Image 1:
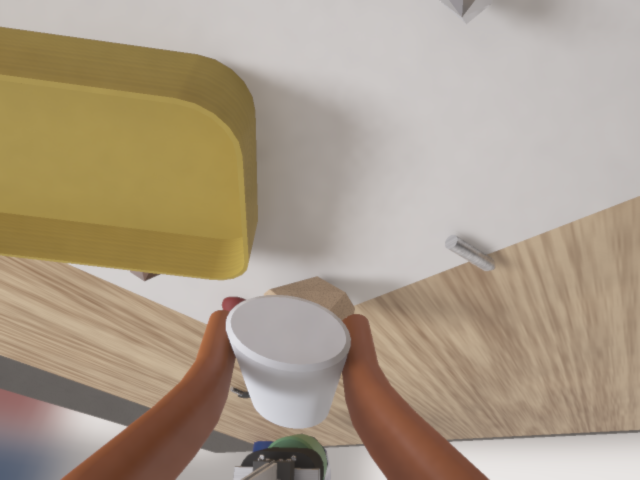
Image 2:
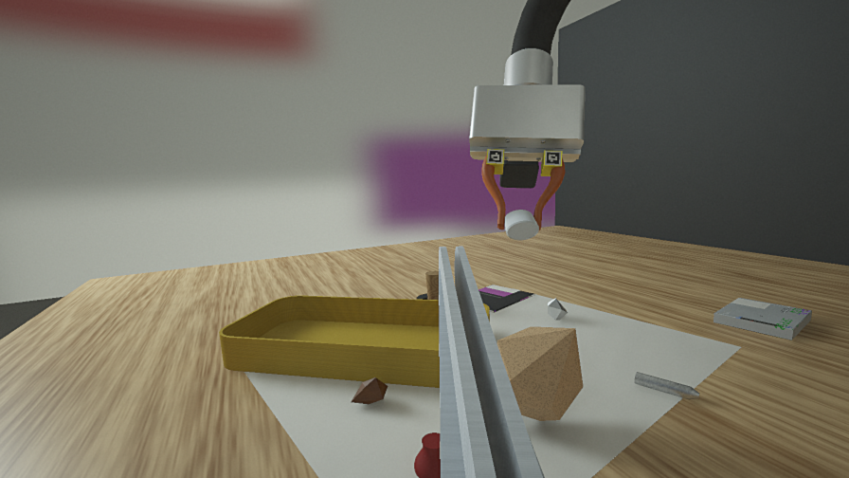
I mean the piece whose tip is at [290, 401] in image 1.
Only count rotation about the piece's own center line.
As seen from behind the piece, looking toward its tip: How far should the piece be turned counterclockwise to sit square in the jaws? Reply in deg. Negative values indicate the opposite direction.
12
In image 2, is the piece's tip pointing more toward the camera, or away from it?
toward
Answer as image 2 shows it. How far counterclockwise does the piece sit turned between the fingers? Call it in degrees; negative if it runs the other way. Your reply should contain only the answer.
12
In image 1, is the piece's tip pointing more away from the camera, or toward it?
away
